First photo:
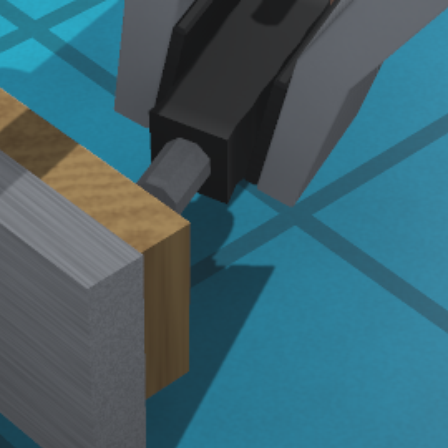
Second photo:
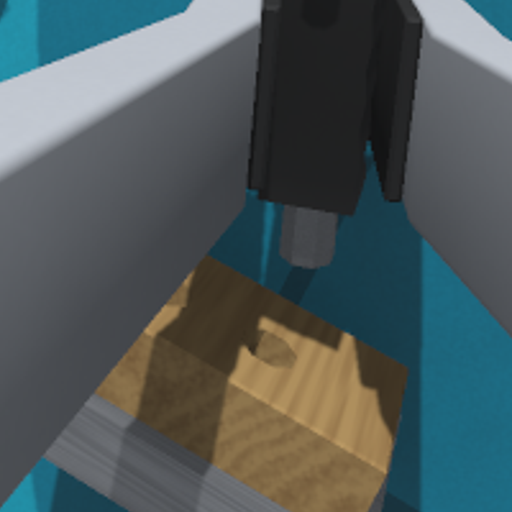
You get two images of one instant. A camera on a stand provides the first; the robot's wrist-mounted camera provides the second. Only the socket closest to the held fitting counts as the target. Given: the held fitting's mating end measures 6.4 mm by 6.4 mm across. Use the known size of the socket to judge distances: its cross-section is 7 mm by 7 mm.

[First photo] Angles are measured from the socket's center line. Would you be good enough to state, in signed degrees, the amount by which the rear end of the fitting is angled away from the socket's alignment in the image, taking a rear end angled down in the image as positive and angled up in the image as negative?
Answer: -18°
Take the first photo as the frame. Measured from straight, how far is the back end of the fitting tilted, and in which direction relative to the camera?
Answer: 8°, away from the camera
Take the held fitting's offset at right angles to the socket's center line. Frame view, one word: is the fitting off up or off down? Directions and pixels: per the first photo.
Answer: down
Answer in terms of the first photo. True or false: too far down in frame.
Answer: True
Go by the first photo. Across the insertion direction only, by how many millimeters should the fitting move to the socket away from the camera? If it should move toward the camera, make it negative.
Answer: -4 mm
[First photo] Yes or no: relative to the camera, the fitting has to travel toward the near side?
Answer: Yes
